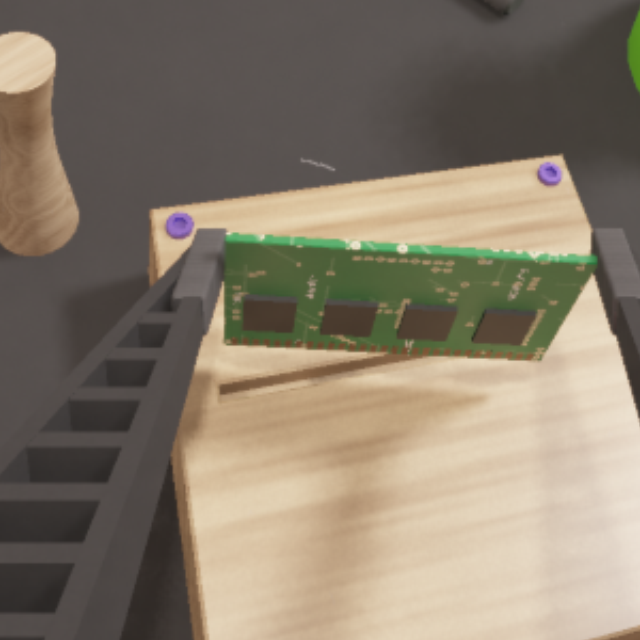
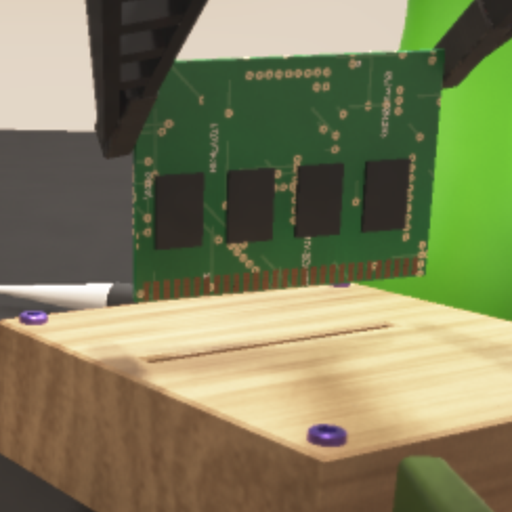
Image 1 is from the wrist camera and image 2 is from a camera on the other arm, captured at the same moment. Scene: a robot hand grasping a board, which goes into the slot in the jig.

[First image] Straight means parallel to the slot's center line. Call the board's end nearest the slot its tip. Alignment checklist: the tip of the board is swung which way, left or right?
right
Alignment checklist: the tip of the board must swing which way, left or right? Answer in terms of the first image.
left
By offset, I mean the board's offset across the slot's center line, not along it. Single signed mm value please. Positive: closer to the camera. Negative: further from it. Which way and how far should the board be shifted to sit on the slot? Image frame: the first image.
-2
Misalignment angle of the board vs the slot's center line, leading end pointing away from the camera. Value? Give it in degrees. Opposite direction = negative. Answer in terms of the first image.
3
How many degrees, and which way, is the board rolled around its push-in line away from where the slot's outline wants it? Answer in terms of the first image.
15° clockwise.
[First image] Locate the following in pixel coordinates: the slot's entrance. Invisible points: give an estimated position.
(376, 363)
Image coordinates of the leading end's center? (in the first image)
(384, 349)
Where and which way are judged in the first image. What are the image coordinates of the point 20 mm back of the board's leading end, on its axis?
(397, 306)
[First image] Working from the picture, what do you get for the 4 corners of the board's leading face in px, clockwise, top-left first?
(229, 337), (534, 353), (535, 361), (228, 345)
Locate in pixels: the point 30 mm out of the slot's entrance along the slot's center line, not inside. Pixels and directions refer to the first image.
(403, 294)
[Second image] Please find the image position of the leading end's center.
(283, 288)
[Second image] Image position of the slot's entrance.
(276, 340)
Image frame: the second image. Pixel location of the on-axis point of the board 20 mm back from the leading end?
(288, 183)
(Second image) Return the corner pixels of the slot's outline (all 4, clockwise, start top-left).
(140, 358), (385, 322), (397, 325), (151, 362)
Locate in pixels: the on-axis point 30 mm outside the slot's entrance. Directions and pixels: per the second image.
(287, 186)
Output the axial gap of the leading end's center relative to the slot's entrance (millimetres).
11
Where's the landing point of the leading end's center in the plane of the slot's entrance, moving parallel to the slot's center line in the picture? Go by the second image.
(280, 343)
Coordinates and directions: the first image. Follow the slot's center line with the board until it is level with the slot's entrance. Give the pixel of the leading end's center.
(375, 372)
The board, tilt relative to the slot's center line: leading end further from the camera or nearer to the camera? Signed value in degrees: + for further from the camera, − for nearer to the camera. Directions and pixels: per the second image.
3
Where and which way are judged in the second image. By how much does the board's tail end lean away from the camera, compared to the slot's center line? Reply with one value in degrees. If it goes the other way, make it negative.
-3
